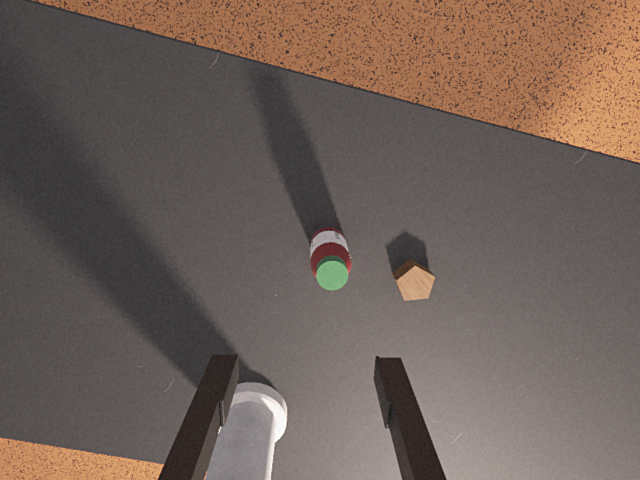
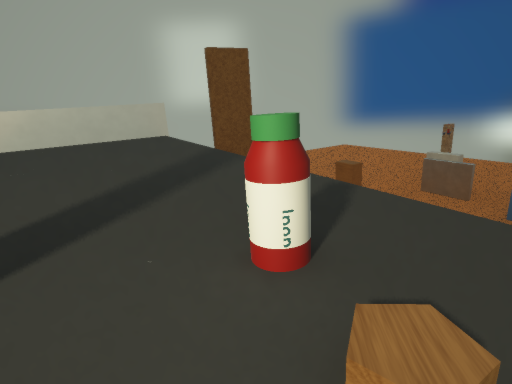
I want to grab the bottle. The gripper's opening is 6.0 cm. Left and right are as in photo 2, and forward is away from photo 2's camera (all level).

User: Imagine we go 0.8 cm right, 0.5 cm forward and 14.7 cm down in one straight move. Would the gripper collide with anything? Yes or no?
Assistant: No
